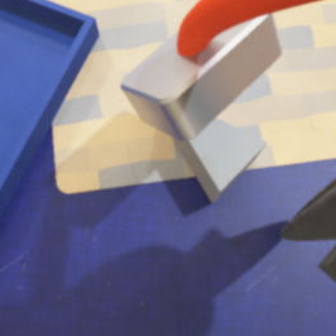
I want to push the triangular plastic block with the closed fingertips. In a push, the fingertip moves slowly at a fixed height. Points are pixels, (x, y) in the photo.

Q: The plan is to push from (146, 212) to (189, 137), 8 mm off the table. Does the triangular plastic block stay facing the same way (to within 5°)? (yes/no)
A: no
